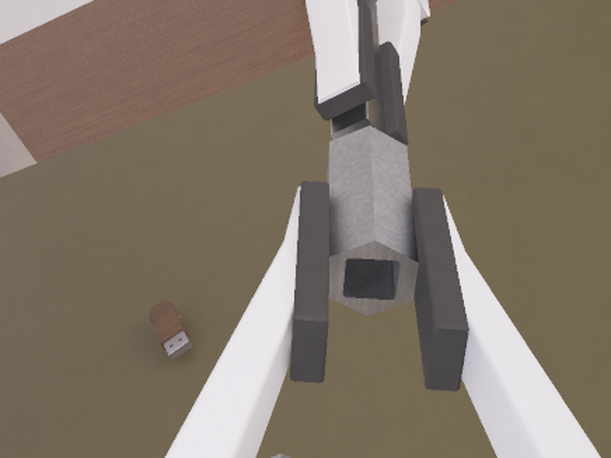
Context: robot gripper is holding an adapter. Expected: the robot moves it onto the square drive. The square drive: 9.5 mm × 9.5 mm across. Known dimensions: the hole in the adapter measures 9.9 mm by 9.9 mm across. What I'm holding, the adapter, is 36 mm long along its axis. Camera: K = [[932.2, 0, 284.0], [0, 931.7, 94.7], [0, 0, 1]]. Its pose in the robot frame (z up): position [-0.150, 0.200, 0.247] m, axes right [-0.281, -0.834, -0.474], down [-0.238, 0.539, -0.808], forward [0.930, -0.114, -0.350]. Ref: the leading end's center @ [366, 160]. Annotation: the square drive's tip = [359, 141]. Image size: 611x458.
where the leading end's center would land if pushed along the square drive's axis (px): [365, 138]
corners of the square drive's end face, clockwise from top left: [330, 135], [367, 117], [388, 147], [351, 164]
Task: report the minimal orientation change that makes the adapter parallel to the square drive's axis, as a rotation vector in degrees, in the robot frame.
[0, 0, 0]
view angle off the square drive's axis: 36°
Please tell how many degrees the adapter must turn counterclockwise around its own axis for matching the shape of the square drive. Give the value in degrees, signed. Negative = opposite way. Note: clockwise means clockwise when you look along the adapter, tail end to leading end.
+34
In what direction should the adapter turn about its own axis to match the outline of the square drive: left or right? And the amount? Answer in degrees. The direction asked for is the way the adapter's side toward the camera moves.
left, 34°
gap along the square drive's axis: 8.5 mm
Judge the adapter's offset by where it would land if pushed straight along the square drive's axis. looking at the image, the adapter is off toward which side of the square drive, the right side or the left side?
the right side
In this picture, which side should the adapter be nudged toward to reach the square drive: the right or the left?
It should be nudged toward the left.
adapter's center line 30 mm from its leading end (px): [370, 255]
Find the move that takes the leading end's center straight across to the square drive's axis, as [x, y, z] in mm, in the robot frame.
[0.7, 1.5, -0.2]
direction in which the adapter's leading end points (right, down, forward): [0.05, -0.54, 0.84]
